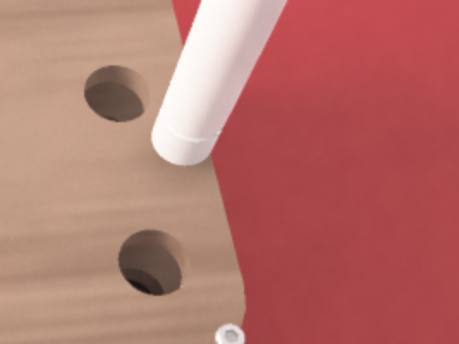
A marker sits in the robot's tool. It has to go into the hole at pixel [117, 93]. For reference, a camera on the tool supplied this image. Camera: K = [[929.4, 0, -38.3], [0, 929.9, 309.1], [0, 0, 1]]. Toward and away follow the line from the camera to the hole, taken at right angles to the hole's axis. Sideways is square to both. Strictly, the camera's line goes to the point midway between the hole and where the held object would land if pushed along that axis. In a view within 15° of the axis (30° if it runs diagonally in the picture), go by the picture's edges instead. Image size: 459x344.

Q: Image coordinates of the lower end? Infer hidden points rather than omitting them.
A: (181, 141)
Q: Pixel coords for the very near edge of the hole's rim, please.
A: (105, 119)
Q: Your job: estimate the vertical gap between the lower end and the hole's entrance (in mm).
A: 2 mm
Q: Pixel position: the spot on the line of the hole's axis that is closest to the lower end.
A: (119, 87)
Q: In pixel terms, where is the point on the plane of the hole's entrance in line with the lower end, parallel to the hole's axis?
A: (178, 146)
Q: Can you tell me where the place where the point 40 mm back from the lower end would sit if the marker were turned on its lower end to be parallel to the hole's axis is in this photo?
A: (248, 8)
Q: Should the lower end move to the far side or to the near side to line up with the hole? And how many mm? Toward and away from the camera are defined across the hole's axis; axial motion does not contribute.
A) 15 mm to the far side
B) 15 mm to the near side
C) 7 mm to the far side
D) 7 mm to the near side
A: C
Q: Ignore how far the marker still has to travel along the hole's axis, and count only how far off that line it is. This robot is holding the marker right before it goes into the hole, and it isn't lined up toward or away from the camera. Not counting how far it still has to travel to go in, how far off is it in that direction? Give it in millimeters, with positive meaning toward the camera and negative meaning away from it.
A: +7 mm
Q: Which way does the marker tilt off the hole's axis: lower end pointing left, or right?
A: Right
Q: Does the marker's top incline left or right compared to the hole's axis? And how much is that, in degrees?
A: Left, 2°
